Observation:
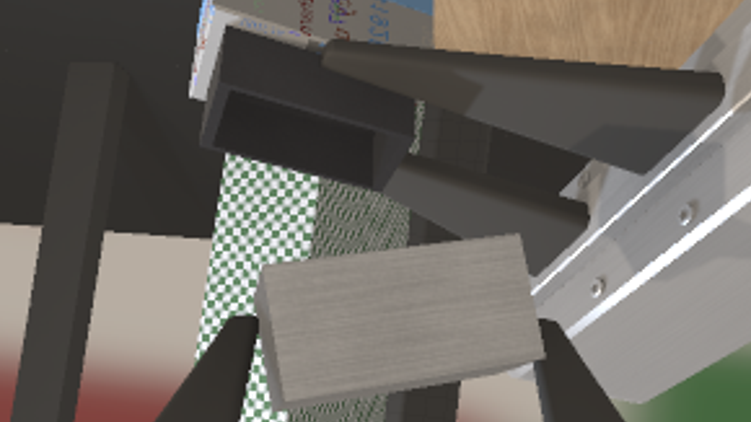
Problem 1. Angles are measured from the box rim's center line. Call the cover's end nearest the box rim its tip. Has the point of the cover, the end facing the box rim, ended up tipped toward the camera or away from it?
Toward the camera

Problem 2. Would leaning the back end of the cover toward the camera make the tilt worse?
No

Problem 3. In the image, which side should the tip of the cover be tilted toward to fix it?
Right

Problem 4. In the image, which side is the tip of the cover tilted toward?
Left

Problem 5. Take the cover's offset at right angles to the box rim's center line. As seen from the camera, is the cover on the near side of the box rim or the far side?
near

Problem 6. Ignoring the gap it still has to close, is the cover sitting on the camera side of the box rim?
Yes

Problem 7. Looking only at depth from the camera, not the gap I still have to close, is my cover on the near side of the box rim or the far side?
It's on the near side.

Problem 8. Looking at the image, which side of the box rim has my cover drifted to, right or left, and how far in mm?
Right, 15 mm

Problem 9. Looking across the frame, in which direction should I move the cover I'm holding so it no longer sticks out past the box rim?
To the left.
